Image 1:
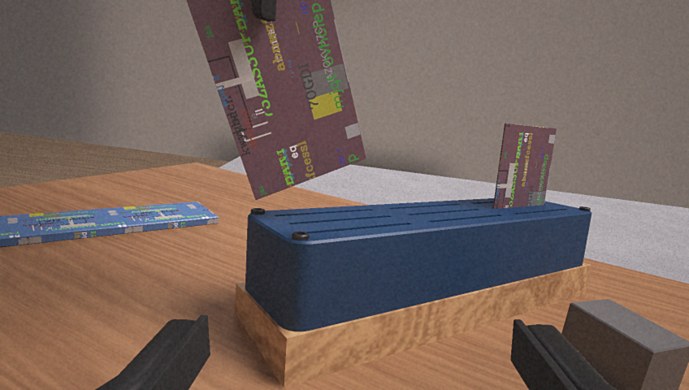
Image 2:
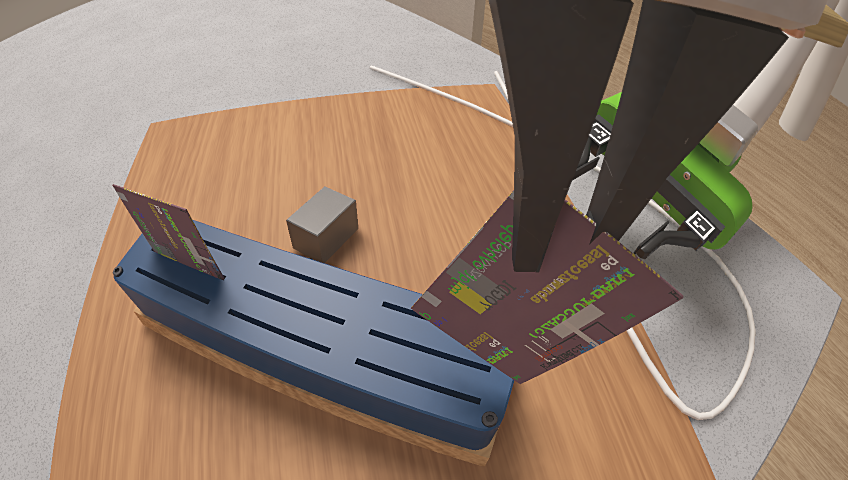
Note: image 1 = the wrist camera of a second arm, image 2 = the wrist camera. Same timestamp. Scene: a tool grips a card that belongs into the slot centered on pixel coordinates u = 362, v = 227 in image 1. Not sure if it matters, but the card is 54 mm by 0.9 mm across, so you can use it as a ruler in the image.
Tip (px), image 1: (313, 178)
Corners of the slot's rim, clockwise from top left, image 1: (304, 232), (408, 222), (412, 224), (307, 233)
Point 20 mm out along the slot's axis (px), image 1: (366, 182)
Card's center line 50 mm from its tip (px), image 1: (280, 63)
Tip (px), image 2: (467, 347)
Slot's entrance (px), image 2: (440, 321)
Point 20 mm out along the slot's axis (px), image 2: (441, 298)
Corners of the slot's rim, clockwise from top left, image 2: (383, 301), (500, 336), (499, 342), (381, 306)
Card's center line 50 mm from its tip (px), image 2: (537, 296)
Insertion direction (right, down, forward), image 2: [0.00, 0.62, 0.78]
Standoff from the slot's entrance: 19.4 mm
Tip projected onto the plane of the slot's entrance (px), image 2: (463, 366)
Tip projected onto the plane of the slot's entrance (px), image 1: (310, 220)

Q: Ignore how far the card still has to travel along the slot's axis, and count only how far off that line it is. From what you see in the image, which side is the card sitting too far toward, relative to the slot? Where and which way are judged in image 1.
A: The left

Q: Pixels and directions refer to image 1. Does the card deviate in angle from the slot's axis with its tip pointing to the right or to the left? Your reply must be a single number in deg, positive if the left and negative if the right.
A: -17

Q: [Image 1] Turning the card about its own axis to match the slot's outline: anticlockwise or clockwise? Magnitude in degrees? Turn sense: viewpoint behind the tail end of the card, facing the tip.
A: Anticlockwise, 9°

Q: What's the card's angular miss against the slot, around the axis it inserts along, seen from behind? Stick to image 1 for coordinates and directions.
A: 9 degrees clockwise

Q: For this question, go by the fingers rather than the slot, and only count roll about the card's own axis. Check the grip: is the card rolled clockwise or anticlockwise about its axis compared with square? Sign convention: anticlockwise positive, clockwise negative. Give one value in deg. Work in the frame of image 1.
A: -31

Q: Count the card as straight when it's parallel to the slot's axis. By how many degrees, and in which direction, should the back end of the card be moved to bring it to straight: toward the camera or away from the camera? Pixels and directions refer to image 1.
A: 13°, away from the camera

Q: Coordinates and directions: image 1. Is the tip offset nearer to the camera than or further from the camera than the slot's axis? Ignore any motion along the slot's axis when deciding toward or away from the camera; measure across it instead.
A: Further

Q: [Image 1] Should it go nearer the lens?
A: Yes
